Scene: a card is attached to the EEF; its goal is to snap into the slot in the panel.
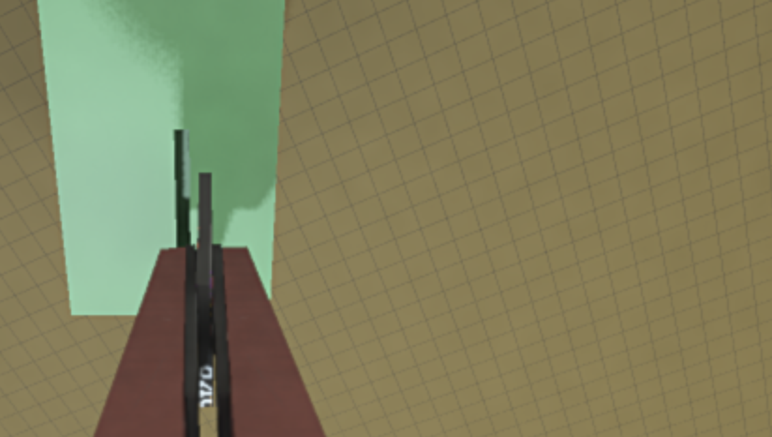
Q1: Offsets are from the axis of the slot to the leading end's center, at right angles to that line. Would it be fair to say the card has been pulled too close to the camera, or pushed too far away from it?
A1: pushed

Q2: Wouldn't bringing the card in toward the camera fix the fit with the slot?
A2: Yes

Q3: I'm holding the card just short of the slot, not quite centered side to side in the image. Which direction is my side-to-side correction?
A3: Leftward.

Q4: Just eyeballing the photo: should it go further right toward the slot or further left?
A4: It should go further left.

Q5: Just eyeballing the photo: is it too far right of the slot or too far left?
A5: It's too far right.

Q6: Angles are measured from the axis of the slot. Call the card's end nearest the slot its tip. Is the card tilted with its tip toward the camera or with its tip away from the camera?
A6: It's tilted 4.7° with its tip toward the camera.
